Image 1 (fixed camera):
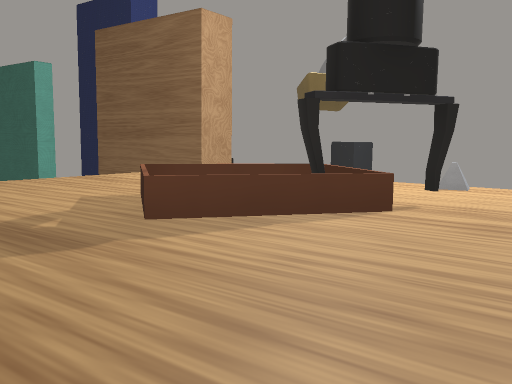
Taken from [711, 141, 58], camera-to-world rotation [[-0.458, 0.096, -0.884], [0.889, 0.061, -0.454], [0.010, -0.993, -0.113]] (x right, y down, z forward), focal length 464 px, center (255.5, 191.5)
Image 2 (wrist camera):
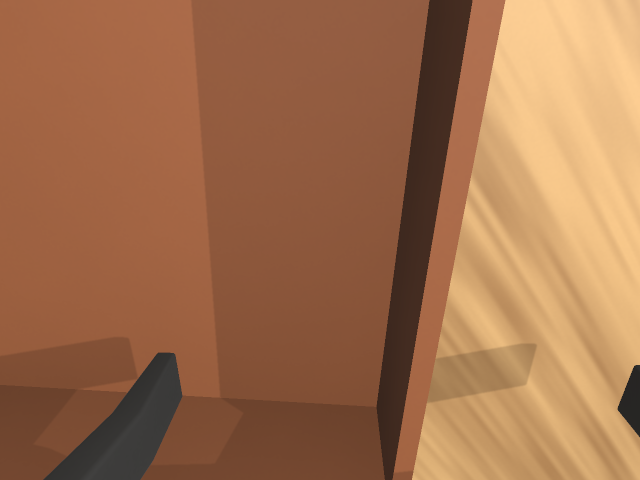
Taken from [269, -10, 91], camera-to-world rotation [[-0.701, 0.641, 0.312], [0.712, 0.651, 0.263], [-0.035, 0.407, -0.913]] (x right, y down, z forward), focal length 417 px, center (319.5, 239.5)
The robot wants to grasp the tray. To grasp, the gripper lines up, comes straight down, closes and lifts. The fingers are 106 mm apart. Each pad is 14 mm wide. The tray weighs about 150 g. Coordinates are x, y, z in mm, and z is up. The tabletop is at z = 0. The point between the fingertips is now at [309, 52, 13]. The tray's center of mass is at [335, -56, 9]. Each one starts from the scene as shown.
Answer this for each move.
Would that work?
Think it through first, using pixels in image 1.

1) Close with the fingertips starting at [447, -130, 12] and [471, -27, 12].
Open fingertips: [102, 196] and [194, 210]
Their height above the table: 12 mm
Way in: clear.
The fingers overlap it by 19 mm from their tips.
They only catch its edge, so the first finger pushes it aside.
Answer: No

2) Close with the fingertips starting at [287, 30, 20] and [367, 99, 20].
Open fingertips: [359, 181] and [426, 195]
Their height above the table: 20 mm
Way in: a finger hits the tray at [360, 169].
Answer: No

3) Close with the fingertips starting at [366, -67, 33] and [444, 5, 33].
Open fingertips: [225, 167] and [258, 177]
Their height above the table: 33 mm
Way in: clear.
Between the pads: nothing. They close 2 mm short of it.
Answer: No

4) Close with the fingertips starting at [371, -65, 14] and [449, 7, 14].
Open fingertips: [223, 190] and [256, 208]
Their height above the table: 14 mm
Way in: clear.
The fingers overlap it by 17 mm from their tips.
Width at the pads: 3 mm
Once gripped, the pads press on it head-on.
Weight: about 150 g
Center of mass: [252, 192], 80 mm horizontally from the middle of where it's gripped
The pads can hold that.
Answer: Yes

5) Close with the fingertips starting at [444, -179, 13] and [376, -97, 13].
Open fingertips: [61, 190] and [189, 188]
Their height above the table: 13 mm
Way in: clear.
The fingers overlap it by 18 mm from their tips.
Width at the pads: 4 mm
Once gripped, the pads press on it head-on.
Weight: about 150 g
Center of mass: [252, 192], 97 mm horizontally from the middle of where it's gripped
The pads can hold that.
Answer: Yes
